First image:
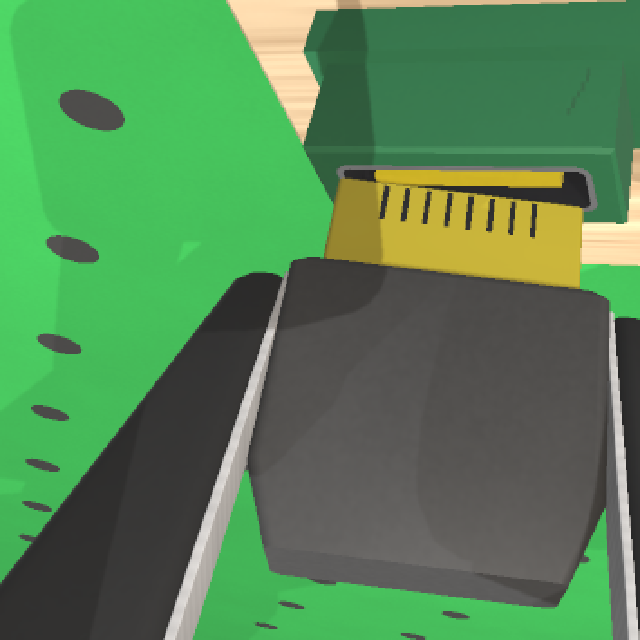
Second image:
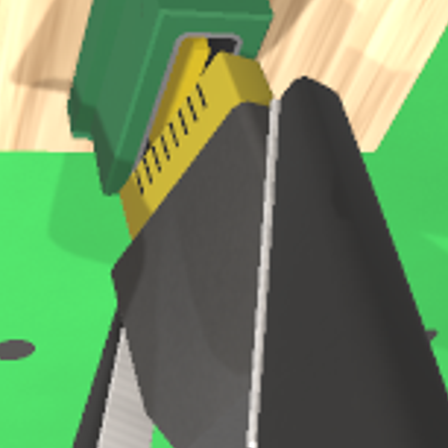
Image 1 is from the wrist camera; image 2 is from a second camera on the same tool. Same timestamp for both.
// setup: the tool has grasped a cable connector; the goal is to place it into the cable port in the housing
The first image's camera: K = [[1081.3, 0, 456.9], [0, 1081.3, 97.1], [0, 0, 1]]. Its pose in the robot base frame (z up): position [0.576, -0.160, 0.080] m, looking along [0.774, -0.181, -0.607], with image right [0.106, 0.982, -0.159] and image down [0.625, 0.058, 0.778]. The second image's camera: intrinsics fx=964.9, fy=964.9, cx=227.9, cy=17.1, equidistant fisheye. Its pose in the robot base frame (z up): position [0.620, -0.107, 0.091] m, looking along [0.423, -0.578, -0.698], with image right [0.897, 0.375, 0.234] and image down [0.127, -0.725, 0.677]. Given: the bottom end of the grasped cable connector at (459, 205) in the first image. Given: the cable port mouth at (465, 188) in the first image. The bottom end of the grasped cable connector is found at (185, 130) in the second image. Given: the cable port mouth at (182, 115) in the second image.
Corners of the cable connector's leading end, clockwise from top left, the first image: (339, 175), (584, 205), (575, 234), (340, 205)
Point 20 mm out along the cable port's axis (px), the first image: (428, 386)
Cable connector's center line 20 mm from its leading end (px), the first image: (434, 410)
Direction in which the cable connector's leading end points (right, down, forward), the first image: [0.10, -0.79, 0.60]
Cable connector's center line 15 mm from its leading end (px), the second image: (222, 240)
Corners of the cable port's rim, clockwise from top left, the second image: (182, 36), (238, 38), (182, 181), (133, 181)
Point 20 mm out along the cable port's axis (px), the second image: (225, 269)
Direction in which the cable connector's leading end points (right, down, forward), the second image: [-0.27, -0.64, 0.72]
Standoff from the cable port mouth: 2 mm
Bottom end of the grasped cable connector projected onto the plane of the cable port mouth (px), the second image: (182, 116)
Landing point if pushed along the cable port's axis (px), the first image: (462, 188)
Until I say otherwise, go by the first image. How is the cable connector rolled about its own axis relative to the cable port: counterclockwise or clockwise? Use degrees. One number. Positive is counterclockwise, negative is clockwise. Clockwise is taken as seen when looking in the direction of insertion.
-16
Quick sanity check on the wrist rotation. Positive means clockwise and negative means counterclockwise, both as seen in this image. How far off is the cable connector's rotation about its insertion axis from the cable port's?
16°
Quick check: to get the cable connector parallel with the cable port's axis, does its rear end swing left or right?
Left
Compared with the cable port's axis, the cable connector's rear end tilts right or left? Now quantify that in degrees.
3° right
